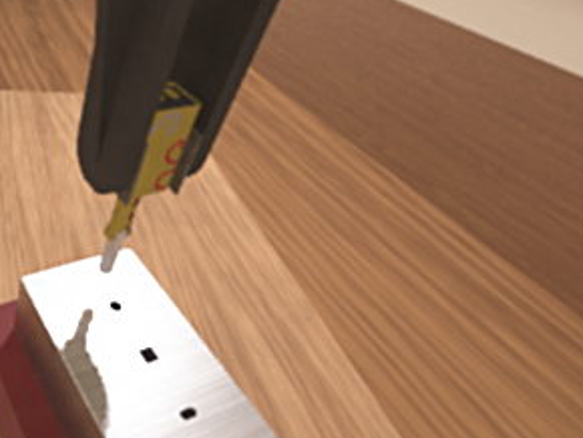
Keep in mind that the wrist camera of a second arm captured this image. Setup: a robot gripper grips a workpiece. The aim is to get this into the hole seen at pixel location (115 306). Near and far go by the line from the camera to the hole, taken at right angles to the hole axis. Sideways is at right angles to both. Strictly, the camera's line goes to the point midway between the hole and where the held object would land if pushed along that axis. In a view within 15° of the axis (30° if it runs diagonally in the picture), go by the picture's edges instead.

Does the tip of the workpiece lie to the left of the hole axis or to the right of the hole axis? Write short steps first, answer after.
Lower end at (105, 269), hole at (115, 306)
Gap along the axis ≈ 12.0 mm
Pushed straight in, it lands at (97, 293)
Its miss has a component of 21.6 px to the left
Scale that way ≈ 3.14 px/mm
Offset = 21.6 / 3.14 = 6.9 mm
Final answer: Left
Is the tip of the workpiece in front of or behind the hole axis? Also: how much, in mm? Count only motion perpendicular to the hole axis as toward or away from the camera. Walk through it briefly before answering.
Lower end at (105, 269), hole at (115, 306)
Gap along the axis ≈ 12.0 mm
Pushed straight in, it lands at (97, 293)
Its miss has a component of 5.0 px away from the viewer
Scale that way ≈ 2.34 px/mm
Offset = 5.0 / 2.34 = 2.1 mm
Final answer: Behind, 2.1 mm
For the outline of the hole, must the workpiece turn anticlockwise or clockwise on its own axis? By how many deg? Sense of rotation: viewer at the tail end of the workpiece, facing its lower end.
Hard to tell from this view: somewhere between 13° clockwise and 27° anticlockwise. A closer look or another angle would help.
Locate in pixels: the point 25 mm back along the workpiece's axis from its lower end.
(124, 211)
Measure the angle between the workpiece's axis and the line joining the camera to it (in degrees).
42°
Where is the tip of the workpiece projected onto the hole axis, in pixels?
(124, 282)
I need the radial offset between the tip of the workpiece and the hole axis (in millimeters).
7.2 mm
